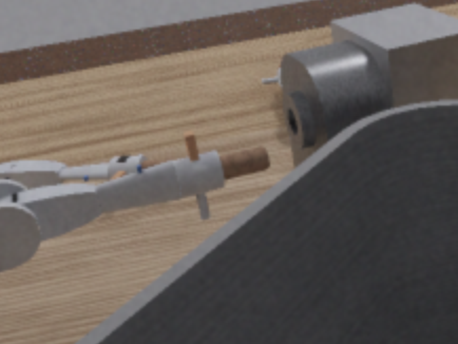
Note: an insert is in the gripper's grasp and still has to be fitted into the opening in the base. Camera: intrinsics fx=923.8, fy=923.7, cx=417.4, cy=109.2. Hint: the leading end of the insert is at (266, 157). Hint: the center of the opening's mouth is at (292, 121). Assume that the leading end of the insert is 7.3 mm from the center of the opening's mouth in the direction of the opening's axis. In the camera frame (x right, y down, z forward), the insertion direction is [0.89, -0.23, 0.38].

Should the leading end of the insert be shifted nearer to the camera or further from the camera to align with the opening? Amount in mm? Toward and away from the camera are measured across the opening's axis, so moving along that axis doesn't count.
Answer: nearer, 3 mm

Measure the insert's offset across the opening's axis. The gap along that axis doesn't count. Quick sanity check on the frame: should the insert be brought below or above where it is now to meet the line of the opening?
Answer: Above

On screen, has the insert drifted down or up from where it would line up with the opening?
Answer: Down

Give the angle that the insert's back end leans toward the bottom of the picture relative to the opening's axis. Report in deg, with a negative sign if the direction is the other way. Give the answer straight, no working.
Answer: -1

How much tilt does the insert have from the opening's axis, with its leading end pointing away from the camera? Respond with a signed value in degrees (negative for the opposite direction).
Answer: -3

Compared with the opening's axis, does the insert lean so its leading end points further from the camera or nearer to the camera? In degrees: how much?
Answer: nearer, 3 degrees
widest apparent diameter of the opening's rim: 28 px
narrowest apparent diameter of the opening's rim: 7 px
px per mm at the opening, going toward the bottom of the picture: 4.3
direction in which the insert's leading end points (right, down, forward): [0.92, -0.23, 0.33]
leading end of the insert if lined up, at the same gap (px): (262, 129)
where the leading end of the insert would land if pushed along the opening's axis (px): (296, 149)
